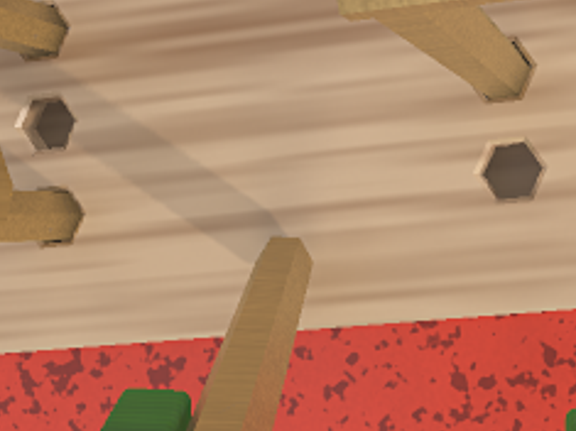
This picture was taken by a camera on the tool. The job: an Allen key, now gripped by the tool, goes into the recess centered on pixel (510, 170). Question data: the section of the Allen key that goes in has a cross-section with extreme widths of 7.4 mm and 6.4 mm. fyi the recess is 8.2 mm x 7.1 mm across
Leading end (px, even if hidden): (285, 260)
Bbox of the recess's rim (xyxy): [479, 141, 540, 199]

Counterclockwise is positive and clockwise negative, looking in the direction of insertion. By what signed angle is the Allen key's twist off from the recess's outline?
-8.9°

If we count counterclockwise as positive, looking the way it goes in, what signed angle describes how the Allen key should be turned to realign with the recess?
8.9°
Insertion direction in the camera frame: [0.23, 0.04, 0.97]

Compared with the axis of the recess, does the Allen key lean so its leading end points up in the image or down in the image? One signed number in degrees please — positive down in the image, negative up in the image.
-12.0

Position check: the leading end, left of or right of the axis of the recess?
Left

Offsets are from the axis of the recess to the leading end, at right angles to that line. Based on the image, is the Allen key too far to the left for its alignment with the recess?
Yes

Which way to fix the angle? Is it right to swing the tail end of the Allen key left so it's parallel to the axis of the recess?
Yes

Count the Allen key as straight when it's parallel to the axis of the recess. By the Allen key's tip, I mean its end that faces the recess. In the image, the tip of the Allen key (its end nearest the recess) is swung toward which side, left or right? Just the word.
left

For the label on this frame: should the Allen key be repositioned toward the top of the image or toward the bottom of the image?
Top

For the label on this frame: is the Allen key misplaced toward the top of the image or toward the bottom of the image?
Bottom

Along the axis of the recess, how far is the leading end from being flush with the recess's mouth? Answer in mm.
Unclear when looking along the axis: probably 0 to 6 mm. A side view would help.
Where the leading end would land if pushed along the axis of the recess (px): (289, 259)
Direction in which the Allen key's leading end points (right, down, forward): [0.04, -0.17, 0.99]
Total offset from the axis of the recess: 31.3 mm
